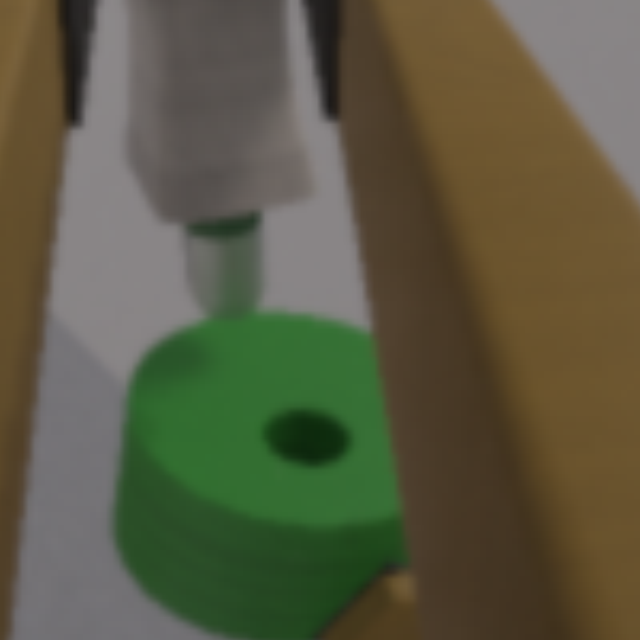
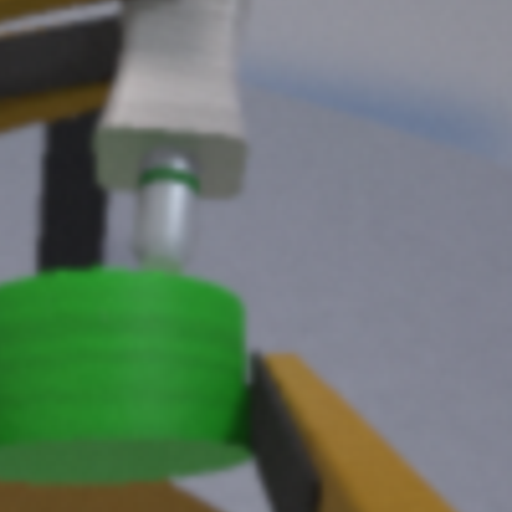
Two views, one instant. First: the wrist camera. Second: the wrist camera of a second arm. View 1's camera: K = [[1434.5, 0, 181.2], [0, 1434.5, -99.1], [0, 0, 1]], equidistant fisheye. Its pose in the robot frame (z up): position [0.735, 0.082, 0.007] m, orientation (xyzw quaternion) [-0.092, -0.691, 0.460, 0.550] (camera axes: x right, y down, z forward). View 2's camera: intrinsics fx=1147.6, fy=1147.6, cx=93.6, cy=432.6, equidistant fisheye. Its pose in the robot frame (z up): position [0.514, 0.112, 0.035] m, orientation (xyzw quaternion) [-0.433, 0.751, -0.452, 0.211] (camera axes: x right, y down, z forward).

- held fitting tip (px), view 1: (229, 306)
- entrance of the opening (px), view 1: (307, 435)
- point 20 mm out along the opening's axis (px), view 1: (344, 253)
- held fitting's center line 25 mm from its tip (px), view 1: (208, 56)
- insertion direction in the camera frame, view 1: [-0.11, 0.94, 0.33]
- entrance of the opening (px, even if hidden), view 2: (63, 317)
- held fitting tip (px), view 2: (161, 267)
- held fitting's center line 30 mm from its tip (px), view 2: (179, 61)
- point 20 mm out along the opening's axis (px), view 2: (59, 148)
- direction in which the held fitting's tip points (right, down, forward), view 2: [-0.11, 0.94, -0.34]
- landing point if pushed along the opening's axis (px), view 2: (163, 326)
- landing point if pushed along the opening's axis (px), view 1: (220, 365)
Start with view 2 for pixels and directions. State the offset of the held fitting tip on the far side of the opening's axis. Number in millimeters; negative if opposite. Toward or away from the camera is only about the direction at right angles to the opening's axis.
5.0
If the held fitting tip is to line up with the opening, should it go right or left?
left
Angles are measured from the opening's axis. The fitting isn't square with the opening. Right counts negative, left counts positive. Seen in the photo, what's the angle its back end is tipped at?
-7°
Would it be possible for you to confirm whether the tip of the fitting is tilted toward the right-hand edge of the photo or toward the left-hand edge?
It is tilted toward the left-hand edge.
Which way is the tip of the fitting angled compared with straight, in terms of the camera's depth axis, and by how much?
Toward the camera, 10°
